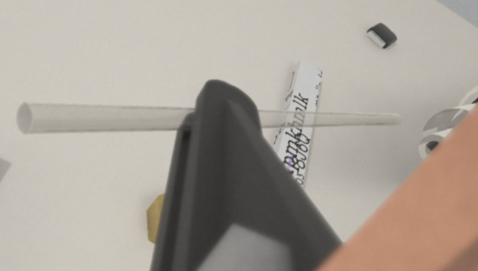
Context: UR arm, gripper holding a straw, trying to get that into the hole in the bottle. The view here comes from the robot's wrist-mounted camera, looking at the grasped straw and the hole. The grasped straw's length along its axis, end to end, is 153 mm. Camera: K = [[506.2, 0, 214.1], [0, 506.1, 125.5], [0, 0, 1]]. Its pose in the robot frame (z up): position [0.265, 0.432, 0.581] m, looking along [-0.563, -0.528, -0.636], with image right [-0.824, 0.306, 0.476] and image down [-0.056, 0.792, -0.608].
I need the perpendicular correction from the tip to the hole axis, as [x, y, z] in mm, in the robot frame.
[-2.0, 12.8, -12.1]
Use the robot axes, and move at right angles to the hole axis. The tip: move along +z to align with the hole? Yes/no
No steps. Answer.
No
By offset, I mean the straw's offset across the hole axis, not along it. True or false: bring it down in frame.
True
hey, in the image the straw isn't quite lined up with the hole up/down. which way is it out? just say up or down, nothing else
up
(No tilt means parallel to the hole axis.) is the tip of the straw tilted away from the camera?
yes
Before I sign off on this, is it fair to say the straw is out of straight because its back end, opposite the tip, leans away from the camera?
No
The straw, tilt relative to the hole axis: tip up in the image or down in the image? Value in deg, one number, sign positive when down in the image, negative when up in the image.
4
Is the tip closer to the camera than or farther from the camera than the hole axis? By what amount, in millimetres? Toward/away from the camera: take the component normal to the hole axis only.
Closer, 6.9 mm
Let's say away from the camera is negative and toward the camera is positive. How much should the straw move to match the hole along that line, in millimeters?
-6.9 mm
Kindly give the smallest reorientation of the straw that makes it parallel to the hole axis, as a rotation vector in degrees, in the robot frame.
[-1, 3, 3]
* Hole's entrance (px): (434, 149)
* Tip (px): (396, 119)
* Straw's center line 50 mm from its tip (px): (339, 119)
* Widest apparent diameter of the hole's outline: 19 px
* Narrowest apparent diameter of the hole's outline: 17 px
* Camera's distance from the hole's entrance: 25.3 cm
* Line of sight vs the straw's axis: 19°
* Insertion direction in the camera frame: [0.64, -0.09, 0.77]
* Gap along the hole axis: 51.0 mm
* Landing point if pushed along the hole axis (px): (436, 111)
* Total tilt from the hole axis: 5°
